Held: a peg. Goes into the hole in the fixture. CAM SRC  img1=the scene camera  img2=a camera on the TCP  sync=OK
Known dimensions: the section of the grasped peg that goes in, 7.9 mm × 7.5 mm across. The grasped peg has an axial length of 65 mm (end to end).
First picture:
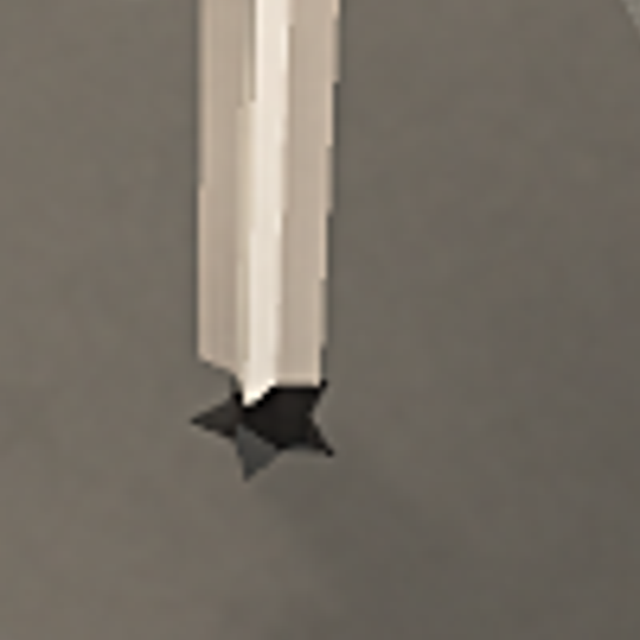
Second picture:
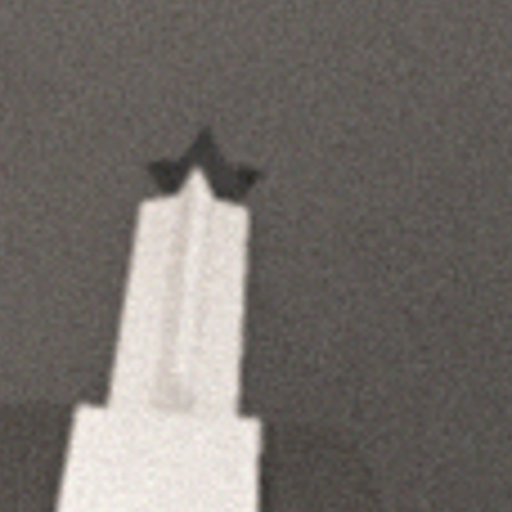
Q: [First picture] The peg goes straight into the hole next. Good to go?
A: Yes. It's lined up and straight, so push it straight in.
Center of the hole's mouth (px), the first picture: (267, 418)
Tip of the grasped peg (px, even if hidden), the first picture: (264, 359)
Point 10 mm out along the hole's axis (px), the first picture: (269, 329)
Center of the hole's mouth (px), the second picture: (202, 189)
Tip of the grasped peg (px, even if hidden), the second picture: (194, 221)
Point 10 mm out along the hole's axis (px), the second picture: (196, 236)
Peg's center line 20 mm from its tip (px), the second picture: (182, 328)
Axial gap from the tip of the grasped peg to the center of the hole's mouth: 6.9 mm
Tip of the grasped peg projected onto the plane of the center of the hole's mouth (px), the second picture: (198, 189)
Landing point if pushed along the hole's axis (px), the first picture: (263, 420)
